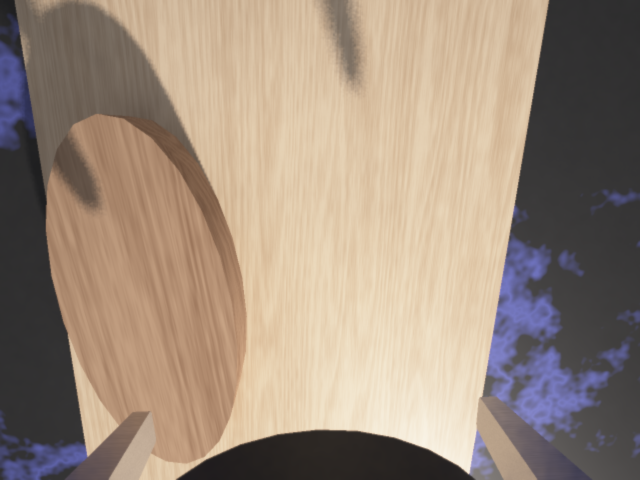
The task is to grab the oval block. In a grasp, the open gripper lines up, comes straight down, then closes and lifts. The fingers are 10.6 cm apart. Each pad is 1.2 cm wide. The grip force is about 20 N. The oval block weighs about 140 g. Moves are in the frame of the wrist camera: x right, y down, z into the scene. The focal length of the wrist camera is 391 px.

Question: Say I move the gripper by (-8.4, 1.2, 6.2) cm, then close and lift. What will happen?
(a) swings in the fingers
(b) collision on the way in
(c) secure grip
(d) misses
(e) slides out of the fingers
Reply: c

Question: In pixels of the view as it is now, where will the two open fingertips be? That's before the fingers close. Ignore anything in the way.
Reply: (33, 390) and (253, 381)

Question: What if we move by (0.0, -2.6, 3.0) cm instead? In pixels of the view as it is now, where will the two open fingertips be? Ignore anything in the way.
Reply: (185, 325) and (447, 315)

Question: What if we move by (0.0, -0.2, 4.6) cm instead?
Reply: (198, 371) and (435, 361)
